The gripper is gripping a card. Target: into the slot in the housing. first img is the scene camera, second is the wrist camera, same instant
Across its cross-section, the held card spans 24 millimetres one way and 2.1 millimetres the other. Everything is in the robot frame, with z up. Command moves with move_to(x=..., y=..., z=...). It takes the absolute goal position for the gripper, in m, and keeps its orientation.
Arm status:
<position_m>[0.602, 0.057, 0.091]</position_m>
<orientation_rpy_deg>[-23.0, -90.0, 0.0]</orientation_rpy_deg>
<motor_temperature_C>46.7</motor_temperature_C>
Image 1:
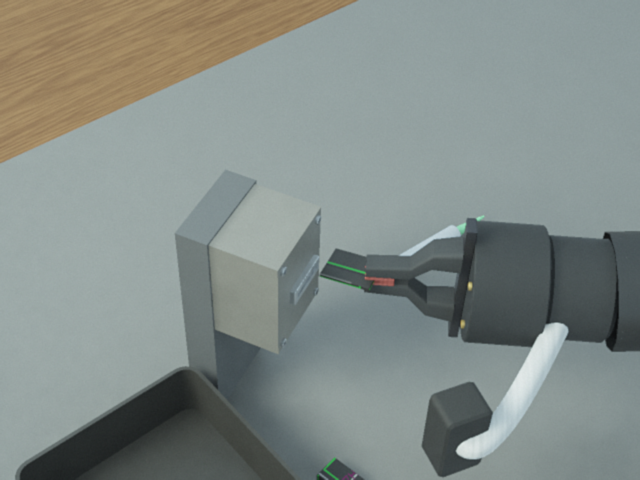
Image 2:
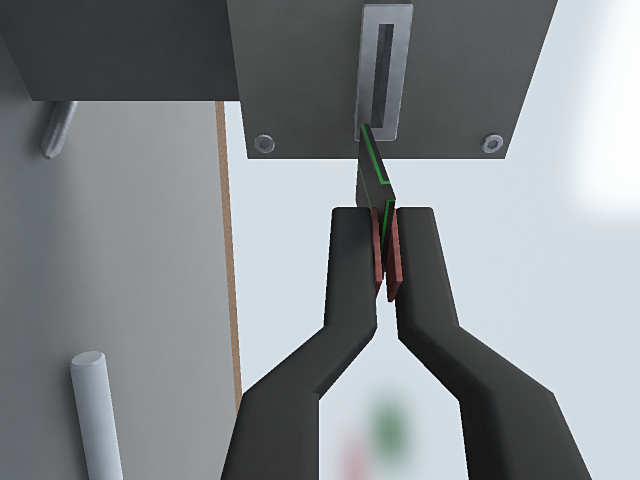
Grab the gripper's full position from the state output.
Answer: [0.602, 0.057, 0.091]
